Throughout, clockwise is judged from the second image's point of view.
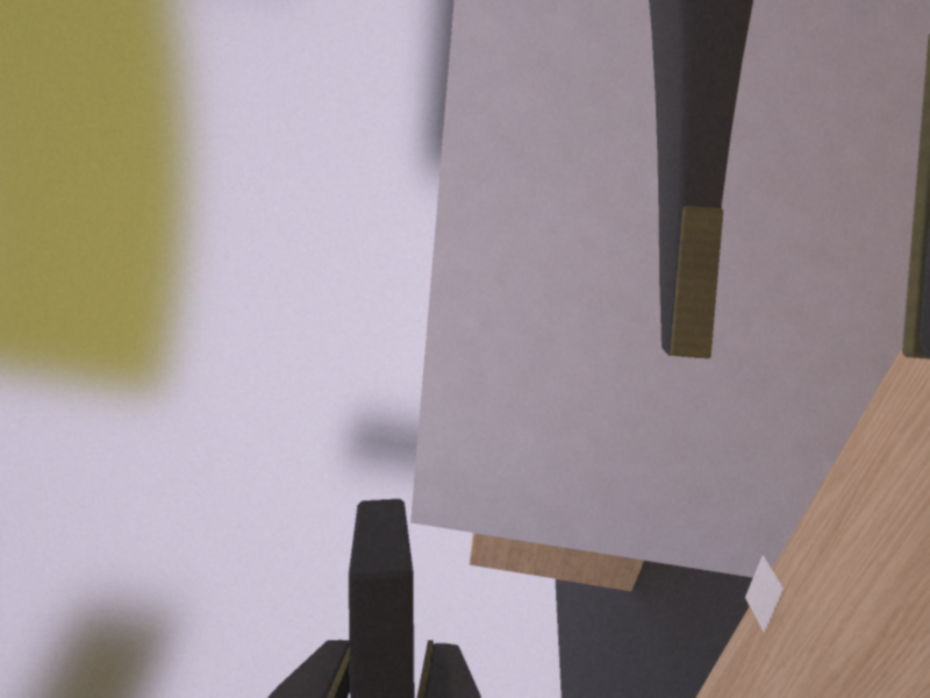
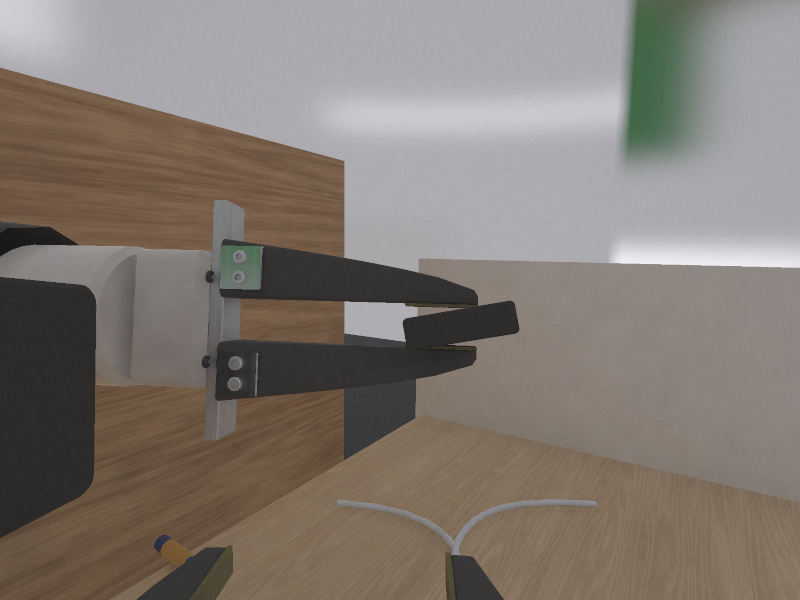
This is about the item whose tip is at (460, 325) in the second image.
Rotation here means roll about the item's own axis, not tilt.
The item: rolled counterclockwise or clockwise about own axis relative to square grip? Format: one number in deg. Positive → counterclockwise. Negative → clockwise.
11
